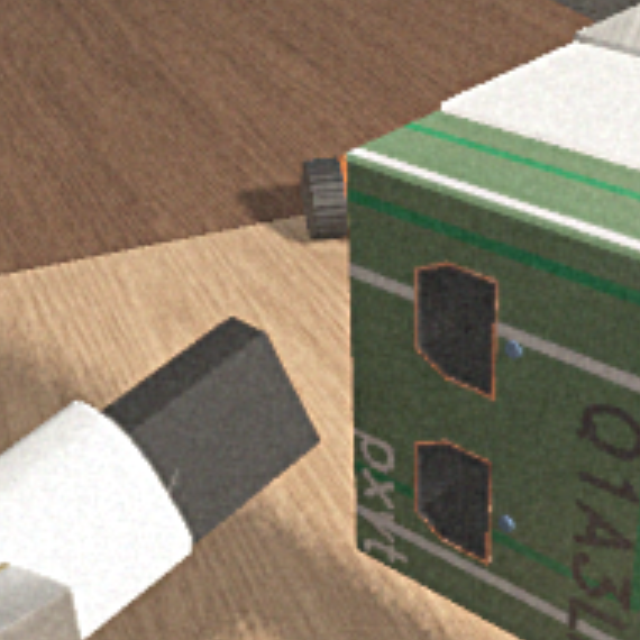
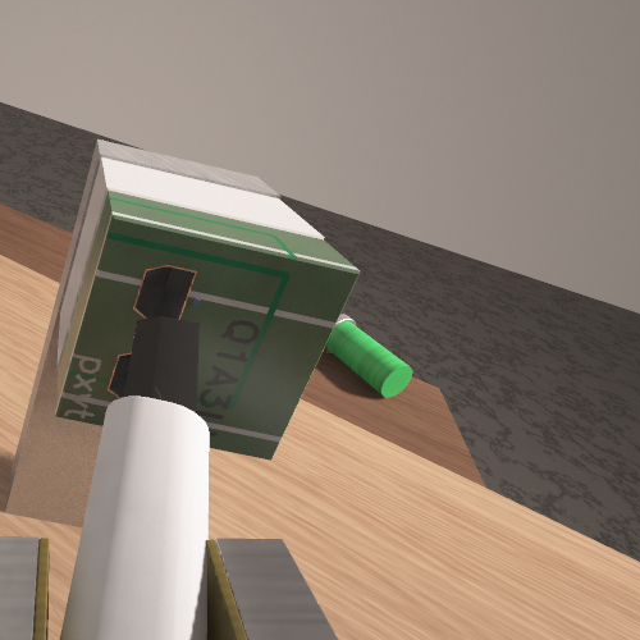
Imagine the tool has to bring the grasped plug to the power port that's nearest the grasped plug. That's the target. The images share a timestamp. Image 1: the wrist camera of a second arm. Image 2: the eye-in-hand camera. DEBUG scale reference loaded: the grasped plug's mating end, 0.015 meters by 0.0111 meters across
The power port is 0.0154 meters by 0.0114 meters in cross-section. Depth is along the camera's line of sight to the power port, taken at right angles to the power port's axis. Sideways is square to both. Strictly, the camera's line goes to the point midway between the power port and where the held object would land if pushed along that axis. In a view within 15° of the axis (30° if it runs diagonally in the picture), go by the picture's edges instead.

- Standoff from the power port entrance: 25.8 mm
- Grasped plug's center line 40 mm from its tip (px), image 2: (135, 608)
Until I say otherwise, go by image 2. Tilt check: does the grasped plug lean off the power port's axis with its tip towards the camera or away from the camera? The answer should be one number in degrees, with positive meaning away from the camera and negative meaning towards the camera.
-10
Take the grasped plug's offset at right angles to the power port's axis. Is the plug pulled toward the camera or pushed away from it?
pulled
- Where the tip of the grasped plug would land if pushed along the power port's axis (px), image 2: (146, 276)
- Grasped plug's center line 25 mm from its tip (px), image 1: (74, 521)
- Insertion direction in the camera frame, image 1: [0.64, -0.37, 0.68]
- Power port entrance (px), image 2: (163, 294)
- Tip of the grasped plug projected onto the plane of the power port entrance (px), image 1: (419, 282)
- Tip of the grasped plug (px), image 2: (164, 343)
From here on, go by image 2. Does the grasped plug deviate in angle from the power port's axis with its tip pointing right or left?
Right
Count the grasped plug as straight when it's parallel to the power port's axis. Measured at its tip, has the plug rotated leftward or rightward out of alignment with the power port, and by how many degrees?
Rightward, 17°
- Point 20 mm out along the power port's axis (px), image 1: (342, 397)
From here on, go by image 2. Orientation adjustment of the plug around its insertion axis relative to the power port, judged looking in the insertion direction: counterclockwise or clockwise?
clockwise
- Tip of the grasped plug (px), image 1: (267, 372)
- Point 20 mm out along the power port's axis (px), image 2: (179, 346)
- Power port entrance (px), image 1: (454, 324)
